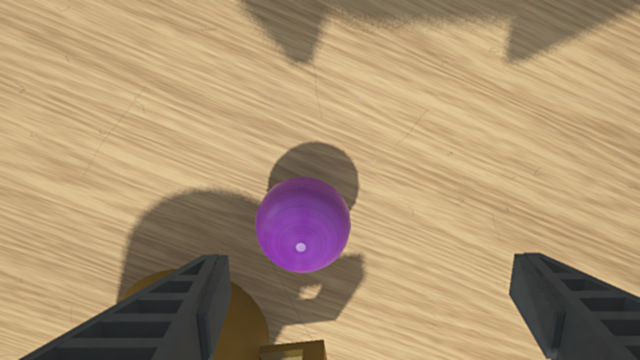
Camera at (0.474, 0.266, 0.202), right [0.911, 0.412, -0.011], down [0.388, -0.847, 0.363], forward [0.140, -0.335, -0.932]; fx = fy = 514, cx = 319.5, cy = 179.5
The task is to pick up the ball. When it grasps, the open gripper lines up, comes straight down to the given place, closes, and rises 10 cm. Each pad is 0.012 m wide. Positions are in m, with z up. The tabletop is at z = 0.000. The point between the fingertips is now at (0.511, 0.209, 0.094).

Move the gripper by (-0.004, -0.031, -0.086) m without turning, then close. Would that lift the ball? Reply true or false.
true

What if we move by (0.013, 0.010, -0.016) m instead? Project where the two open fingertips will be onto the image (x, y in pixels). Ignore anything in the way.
(299, 230) and (552, 228)

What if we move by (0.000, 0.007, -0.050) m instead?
(264, 175) and (471, 174)

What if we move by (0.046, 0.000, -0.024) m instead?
(387, 288) and (617, 287)
